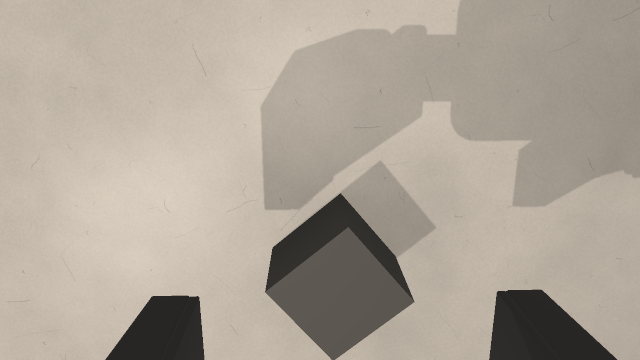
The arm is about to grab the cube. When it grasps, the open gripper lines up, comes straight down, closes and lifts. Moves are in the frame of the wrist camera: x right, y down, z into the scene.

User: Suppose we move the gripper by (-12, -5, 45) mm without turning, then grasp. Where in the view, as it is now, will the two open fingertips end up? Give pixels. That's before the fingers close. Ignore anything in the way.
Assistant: (200, 277) and (412, 274)

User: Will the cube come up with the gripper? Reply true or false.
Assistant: true
